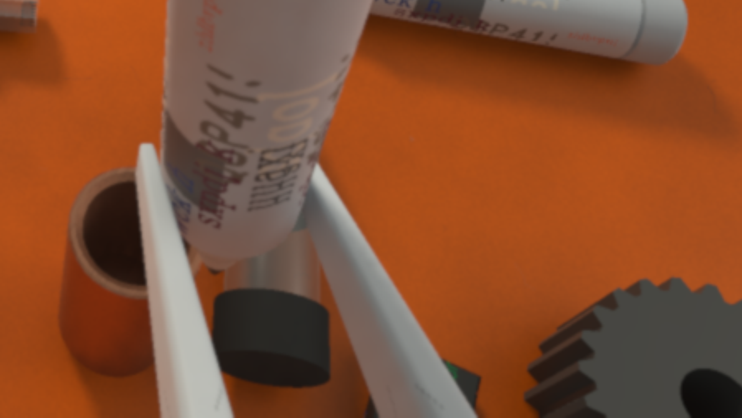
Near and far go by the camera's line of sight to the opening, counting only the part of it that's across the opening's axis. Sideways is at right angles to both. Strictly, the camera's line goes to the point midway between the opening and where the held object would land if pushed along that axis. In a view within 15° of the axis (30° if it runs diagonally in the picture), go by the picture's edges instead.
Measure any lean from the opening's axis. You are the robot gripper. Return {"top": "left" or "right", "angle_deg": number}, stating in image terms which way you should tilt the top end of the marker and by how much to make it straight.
{"top": "right", "angle_deg": 5}
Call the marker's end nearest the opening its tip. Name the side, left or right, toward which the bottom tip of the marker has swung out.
right
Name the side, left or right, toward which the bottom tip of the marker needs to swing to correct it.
left
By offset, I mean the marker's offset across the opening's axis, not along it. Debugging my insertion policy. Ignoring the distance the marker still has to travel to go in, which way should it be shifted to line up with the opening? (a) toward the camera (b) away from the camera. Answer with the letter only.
b
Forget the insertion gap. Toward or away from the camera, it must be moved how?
Away from the camera
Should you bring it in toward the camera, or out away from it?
Out away from it
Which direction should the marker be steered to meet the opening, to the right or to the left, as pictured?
It should be steered to the left.
